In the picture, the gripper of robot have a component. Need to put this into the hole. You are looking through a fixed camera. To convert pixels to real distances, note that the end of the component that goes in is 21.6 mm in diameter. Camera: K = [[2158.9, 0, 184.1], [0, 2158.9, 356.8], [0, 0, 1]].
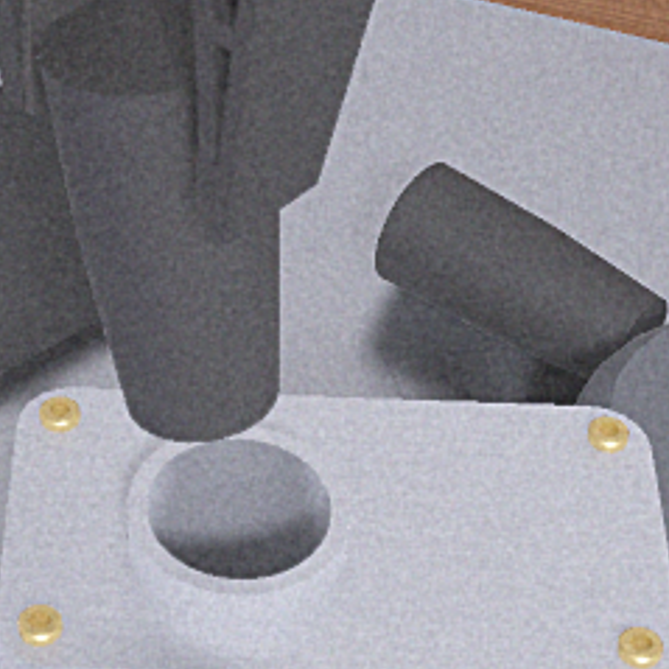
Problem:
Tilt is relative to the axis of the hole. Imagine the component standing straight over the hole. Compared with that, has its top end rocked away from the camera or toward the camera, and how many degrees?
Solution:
Away from the camera, 7 degrees.

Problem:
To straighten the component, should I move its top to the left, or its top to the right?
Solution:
Top to the right

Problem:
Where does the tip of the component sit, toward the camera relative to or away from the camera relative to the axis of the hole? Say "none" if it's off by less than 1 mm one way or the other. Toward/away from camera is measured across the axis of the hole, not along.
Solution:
Toward

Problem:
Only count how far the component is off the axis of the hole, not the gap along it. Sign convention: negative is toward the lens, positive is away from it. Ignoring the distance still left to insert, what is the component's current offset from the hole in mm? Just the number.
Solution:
-3

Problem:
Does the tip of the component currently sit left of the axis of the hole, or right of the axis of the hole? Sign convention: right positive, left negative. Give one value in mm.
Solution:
-5

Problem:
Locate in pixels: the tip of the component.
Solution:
(202, 392)

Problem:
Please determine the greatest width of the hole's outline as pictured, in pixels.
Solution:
185 px

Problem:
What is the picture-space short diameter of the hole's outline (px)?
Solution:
140 px

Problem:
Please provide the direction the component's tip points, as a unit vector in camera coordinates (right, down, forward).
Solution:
[0.12, 0.78, 0.61]

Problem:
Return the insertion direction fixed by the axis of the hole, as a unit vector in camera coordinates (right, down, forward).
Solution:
[-0.02, 0.70, 0.71]

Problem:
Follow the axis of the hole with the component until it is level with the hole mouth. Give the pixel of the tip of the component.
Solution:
(196, 526)

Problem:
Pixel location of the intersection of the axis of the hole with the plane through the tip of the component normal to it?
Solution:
(247, 373)
